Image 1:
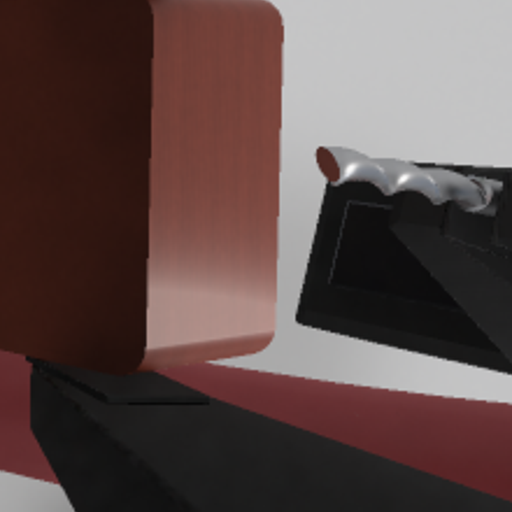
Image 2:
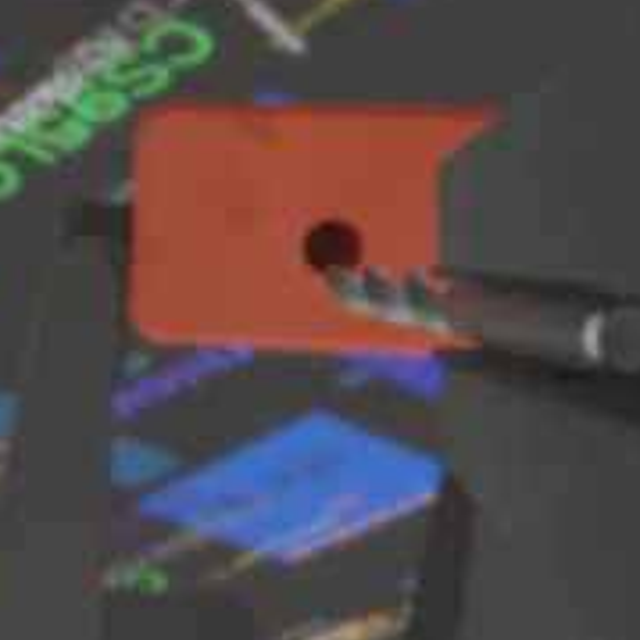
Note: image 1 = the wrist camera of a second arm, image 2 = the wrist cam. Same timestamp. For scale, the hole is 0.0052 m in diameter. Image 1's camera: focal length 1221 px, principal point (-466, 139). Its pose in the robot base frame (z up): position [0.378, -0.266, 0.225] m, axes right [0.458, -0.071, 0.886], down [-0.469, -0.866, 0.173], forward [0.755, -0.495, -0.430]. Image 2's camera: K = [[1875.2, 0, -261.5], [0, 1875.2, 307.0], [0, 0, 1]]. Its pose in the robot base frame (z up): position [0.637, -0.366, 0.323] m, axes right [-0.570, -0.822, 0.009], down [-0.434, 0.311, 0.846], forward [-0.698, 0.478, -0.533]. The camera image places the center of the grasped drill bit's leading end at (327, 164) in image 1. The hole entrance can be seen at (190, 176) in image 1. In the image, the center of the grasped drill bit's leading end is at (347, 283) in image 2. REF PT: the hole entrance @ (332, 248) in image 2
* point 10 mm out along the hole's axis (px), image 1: (251, 174)
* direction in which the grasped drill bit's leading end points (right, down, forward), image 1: [-0.87, -0.12, -0.48]
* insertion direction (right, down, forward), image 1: [-0.87, 0.01, -0.49]
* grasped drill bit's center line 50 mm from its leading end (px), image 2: (605, 333)
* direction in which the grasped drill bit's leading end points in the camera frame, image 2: [0.06, -0.06, 1.00]
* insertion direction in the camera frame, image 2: [0.19, -0.05, 0.98]
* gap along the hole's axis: 19.4 mm
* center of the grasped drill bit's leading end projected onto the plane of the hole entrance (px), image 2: (319, 275)
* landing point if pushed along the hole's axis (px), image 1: (215, 168)
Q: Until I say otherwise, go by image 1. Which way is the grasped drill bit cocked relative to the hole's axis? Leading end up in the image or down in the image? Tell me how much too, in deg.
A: up, 7.7 degrees
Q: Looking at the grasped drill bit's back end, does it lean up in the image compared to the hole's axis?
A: no
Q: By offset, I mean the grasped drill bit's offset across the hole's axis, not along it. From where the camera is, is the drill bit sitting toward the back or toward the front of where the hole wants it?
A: front
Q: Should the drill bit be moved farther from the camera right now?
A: Yes
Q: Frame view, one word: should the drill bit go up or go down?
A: down
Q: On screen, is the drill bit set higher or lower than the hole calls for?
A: higher
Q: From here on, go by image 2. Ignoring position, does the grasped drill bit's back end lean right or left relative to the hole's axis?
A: right
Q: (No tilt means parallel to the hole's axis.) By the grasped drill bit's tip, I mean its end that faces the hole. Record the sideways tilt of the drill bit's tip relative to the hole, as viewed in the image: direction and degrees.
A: Left, 7.7°
